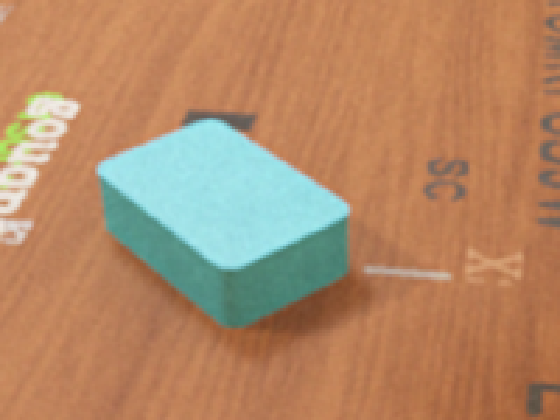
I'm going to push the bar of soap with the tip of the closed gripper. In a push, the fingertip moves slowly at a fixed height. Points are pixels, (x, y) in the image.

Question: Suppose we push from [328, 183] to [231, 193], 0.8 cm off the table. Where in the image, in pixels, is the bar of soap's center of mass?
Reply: [221, 217]

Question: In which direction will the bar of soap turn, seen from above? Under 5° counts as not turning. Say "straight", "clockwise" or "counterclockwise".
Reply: counterclockwise
